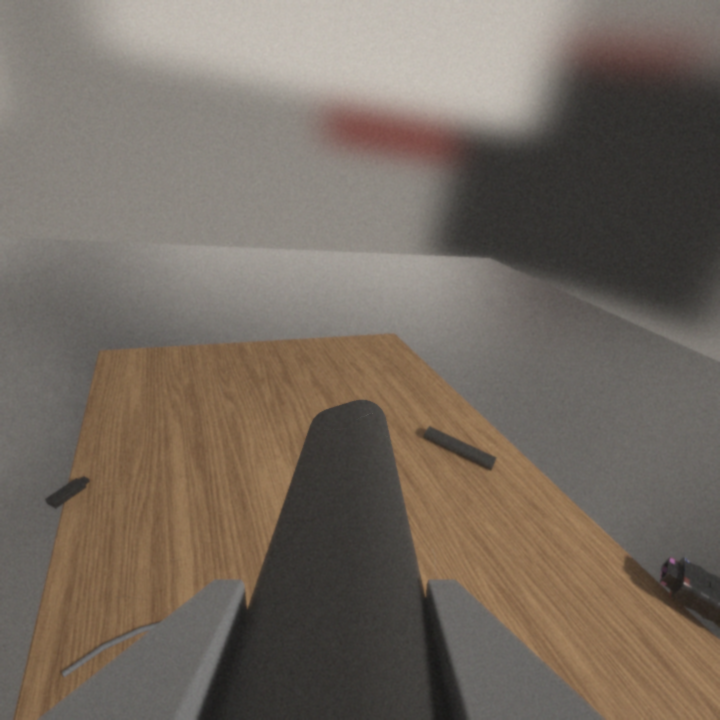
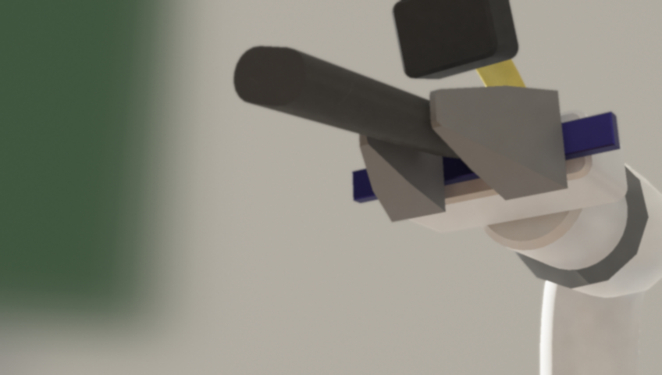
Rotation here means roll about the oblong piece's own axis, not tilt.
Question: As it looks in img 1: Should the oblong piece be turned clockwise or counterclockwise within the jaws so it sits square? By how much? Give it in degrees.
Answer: 18 degrees clockwise
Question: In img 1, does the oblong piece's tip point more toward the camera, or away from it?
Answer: away
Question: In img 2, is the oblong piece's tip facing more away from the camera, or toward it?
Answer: toward
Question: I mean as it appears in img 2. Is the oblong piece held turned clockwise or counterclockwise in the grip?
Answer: clockwise
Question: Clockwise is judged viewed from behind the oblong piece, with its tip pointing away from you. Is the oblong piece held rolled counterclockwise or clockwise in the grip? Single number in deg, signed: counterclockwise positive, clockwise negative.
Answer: 18
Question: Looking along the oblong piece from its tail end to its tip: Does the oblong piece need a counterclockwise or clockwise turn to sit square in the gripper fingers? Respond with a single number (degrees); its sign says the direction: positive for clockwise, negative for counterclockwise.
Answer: 18
